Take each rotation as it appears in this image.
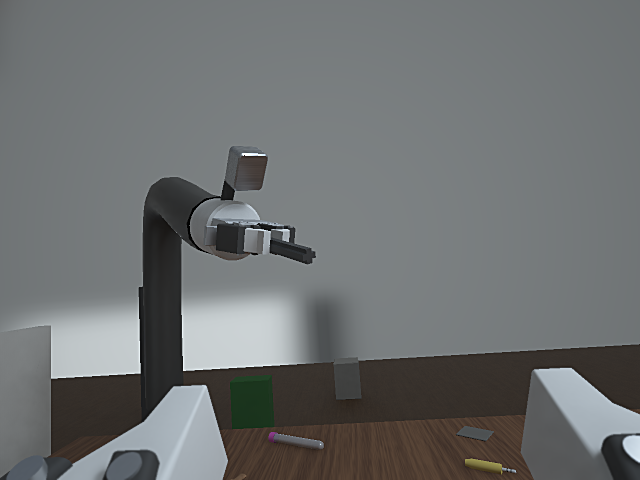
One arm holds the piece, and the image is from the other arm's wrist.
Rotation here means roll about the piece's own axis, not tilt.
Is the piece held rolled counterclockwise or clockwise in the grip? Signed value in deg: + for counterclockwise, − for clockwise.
12

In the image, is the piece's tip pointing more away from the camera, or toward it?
Toward

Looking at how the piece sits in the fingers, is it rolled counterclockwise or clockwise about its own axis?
Counterclockwise
